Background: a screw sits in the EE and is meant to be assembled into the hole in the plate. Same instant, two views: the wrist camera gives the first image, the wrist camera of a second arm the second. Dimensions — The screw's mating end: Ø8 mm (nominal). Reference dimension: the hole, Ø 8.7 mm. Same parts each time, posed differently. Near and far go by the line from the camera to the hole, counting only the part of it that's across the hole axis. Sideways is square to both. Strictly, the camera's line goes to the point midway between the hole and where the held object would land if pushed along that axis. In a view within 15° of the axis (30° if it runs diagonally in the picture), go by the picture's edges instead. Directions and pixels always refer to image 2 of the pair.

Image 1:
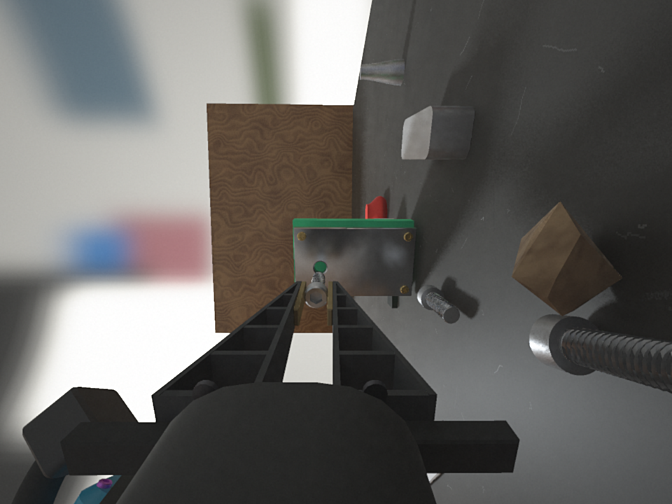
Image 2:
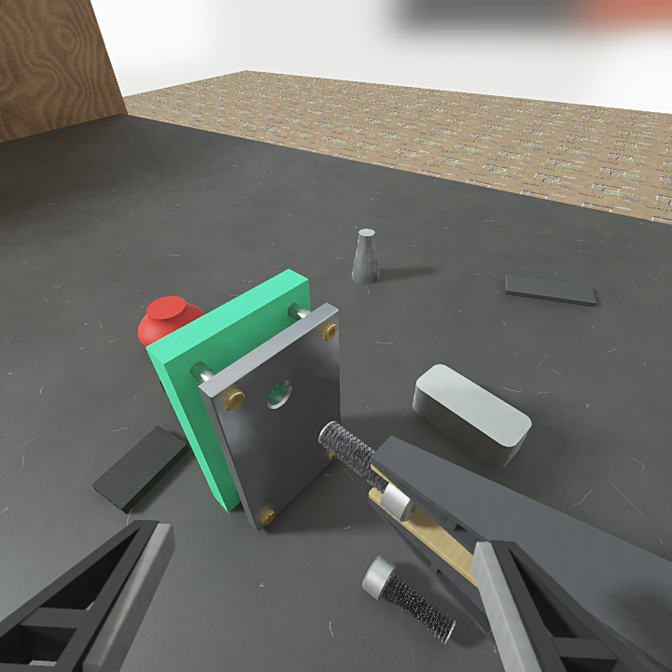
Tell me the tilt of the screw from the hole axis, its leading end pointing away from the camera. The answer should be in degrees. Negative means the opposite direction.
0
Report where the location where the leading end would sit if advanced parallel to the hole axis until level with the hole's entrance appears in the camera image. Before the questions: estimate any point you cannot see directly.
(280, 394)
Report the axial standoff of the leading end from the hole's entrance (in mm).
21 mm

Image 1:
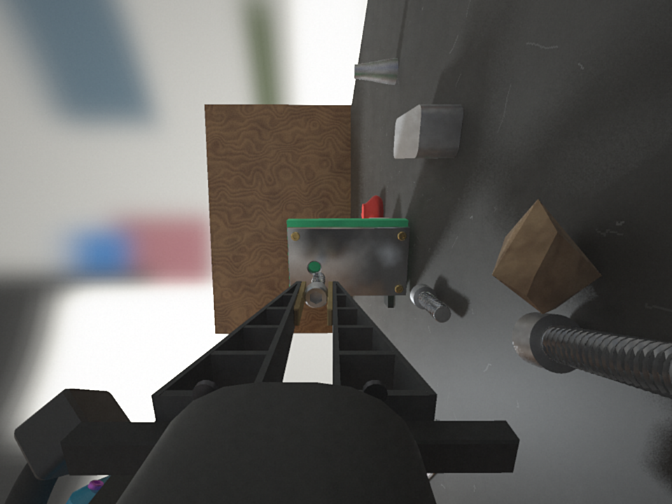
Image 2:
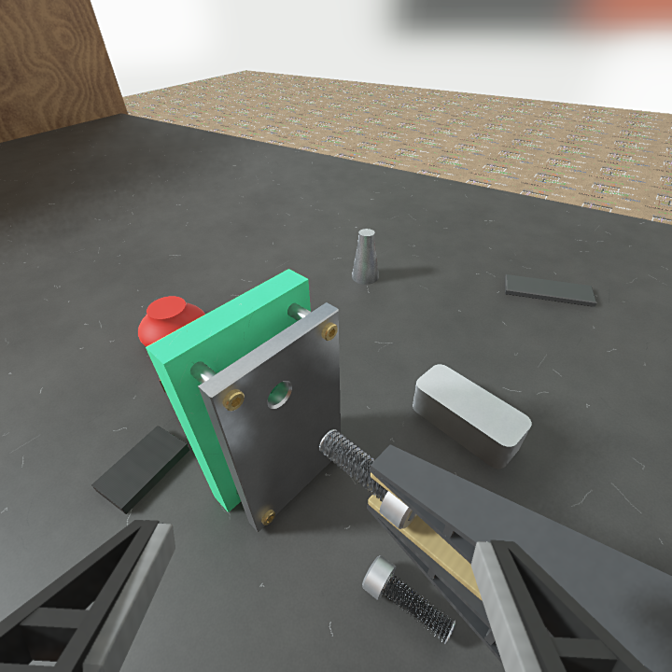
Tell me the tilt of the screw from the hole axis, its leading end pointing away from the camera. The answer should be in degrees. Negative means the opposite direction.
0
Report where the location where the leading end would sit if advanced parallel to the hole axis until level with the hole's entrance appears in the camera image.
(281, 403)
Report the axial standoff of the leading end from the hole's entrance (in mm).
21 mm

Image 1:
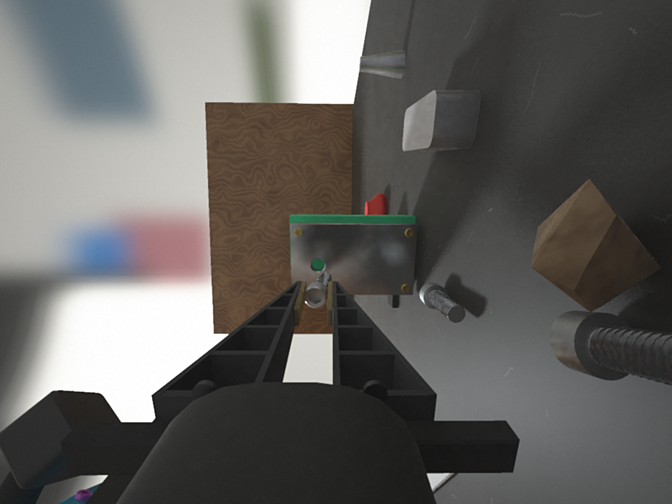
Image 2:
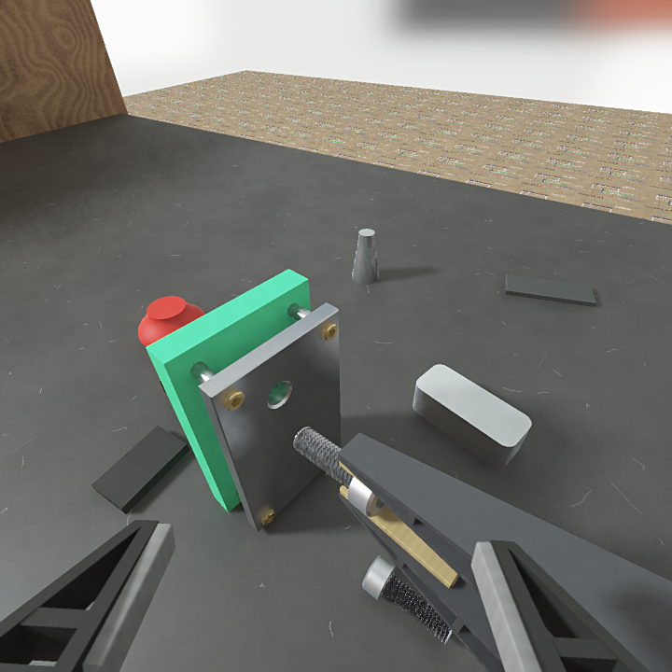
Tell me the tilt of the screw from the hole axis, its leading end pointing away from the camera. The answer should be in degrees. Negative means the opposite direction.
9
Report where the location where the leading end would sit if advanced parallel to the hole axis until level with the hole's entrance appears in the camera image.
(272, 413)
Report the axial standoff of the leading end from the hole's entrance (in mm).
14 mm

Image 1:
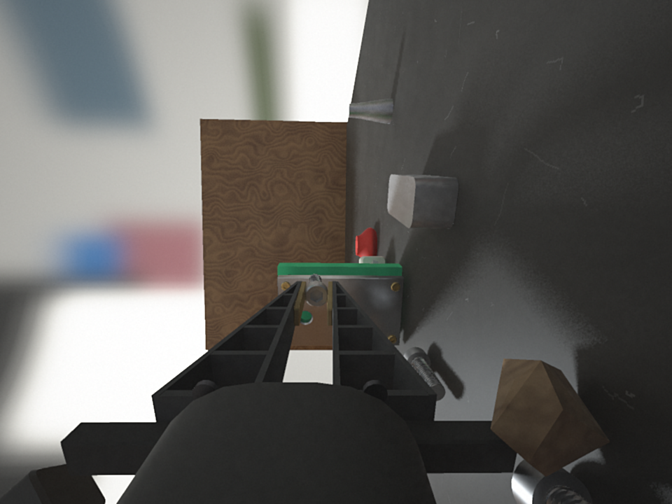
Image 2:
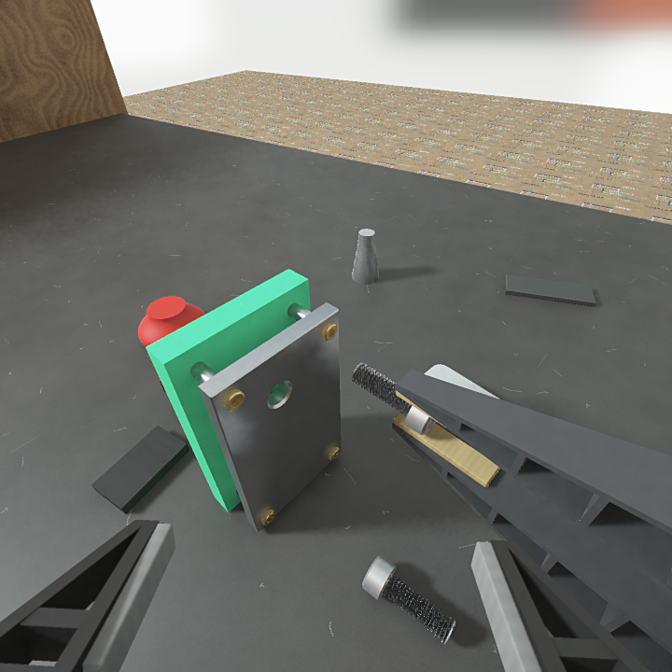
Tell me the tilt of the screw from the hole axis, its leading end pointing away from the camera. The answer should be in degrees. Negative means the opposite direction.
-5
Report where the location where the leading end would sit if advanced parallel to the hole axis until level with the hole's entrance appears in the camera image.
(342, 361)
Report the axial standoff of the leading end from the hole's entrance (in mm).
7 mm

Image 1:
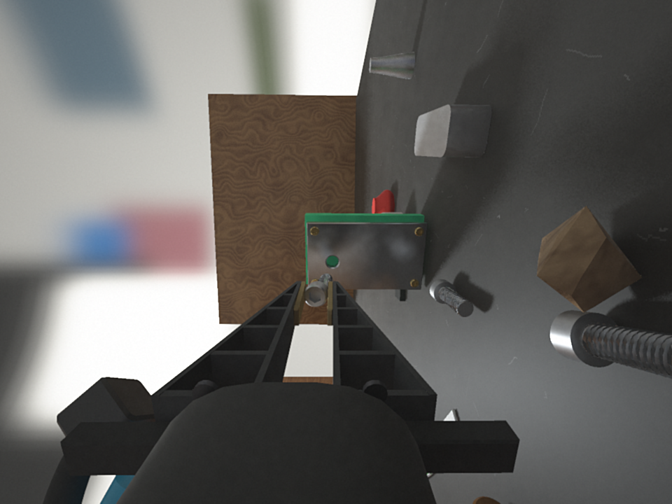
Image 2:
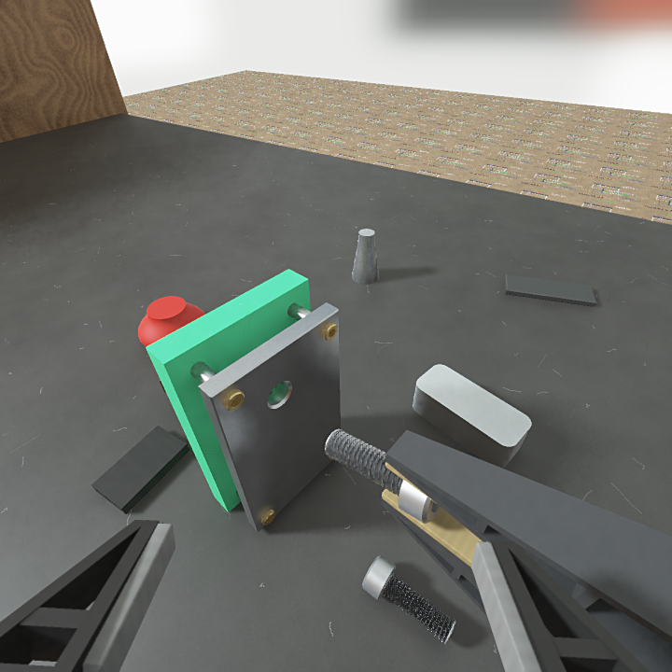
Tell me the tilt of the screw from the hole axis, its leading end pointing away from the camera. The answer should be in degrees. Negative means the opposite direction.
7
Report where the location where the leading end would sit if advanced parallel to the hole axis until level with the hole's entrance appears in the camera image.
(271, 392)
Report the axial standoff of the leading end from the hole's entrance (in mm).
26 mm

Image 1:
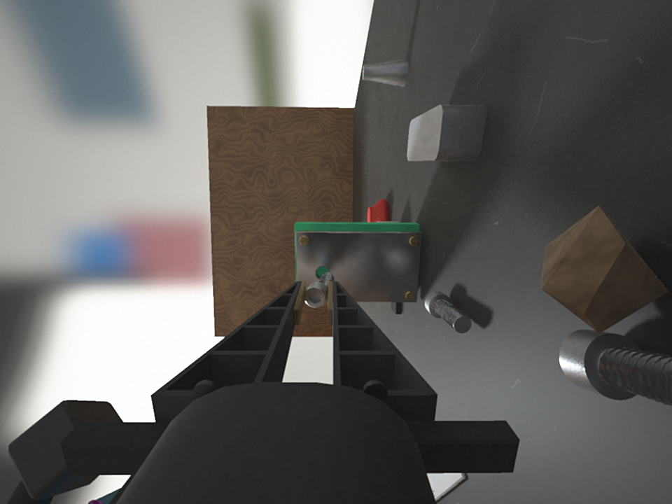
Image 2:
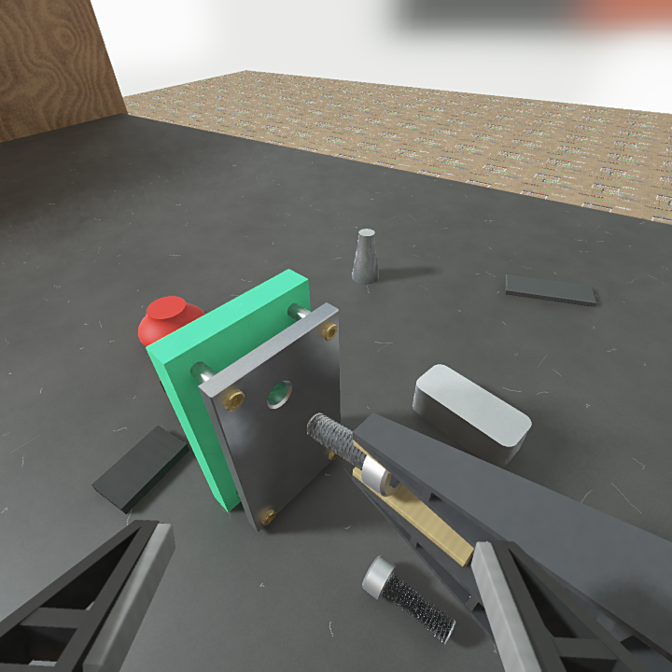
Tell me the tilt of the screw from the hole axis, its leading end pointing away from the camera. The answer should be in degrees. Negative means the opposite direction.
11
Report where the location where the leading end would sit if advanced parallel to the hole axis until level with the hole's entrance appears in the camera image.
(284, 400)
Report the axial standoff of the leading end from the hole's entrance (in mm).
14 mm
